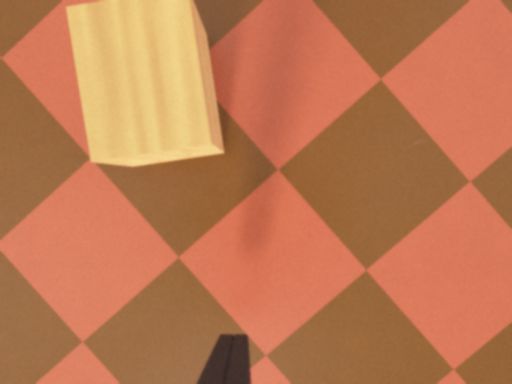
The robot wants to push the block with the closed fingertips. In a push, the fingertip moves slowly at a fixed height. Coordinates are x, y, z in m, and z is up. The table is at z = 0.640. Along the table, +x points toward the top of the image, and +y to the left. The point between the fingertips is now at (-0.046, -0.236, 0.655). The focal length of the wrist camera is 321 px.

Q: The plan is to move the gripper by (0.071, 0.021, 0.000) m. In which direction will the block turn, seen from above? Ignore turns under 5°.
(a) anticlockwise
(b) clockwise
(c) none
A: c

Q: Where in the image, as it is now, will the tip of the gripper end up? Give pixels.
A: (172, 135)

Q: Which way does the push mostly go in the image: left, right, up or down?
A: up

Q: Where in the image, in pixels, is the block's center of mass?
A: (156, 90)

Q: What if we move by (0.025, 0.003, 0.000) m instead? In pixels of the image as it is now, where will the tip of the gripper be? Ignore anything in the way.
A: (226, 272)

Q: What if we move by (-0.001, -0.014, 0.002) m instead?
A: (274, 351)
